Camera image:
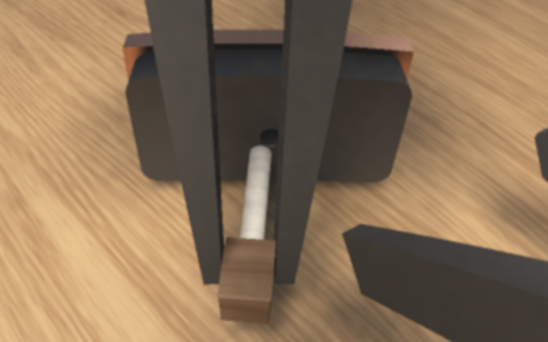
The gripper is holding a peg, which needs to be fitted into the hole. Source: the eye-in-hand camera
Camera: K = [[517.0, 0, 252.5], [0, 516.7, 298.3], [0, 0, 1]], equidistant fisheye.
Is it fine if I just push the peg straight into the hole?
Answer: Not yet. Swing the peg's tail end 4.8° to the right, pivoting on its tip. Move the peg 3.5 mm to the right and 0.5 mm away from the viewer. Then push it straight in.
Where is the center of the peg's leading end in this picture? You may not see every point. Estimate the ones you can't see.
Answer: [260, 151]
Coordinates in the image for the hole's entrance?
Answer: [271, 138]
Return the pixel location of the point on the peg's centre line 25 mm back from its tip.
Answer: [254, 210]
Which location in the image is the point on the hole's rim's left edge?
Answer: [260, 138]
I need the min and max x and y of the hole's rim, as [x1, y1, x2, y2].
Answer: [260, 129, 282, 146]
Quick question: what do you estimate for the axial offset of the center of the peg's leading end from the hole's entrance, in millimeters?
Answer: 7.5
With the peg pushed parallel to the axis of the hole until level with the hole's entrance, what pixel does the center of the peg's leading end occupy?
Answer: [260, 137]
